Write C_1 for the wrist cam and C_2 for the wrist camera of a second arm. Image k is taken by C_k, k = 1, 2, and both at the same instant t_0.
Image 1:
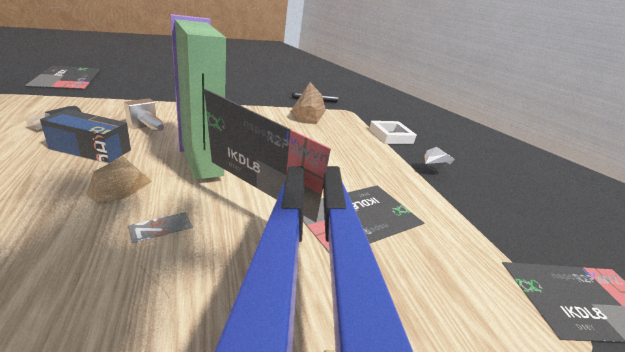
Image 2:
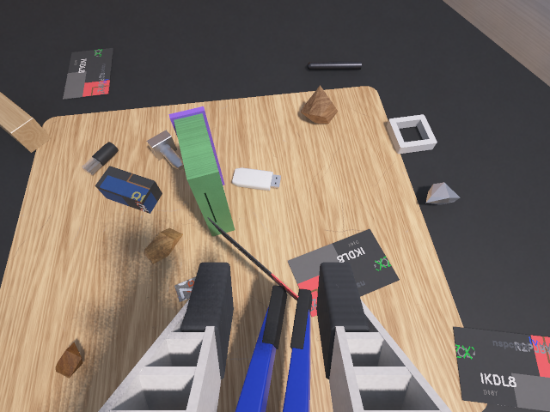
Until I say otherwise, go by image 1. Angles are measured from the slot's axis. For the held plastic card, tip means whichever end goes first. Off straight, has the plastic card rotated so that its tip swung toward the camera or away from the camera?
Toward the camera
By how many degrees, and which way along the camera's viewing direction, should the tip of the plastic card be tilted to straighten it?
17.6° away from the camera
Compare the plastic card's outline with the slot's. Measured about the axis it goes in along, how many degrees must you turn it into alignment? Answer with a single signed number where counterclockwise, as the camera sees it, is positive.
-8.0 degrees
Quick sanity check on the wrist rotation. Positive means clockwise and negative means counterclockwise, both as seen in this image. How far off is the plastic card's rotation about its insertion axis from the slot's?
-8.0°
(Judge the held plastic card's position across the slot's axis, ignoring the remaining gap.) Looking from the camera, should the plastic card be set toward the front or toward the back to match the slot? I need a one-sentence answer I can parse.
It should be set toward the front.
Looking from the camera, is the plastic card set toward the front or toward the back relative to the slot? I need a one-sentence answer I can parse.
It is set toward the back.
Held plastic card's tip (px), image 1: (208, 128)
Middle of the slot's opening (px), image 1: (203, 114)
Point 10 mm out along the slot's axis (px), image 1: (206, 120)
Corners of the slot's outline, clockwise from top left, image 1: (201, 74), (203, 74), (205, 149), (203, 149)
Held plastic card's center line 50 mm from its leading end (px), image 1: (270, 161)
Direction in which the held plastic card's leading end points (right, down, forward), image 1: [-0.83, -0.43, 0.35]
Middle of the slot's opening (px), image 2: (211, 209)
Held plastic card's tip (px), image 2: (216, 227)
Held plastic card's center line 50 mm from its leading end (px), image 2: (262, 267)
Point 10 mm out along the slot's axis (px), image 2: (213, 220)
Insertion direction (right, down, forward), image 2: [-0.29, -0.84, 0.45]
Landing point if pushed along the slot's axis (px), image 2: (212, 211)
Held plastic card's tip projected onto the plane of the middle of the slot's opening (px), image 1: (204, 119)
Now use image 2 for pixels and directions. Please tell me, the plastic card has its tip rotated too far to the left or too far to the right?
Too far to the left.
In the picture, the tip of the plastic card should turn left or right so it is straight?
right
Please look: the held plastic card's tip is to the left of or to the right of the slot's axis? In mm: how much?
0 mm
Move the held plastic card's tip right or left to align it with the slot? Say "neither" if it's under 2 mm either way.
neither
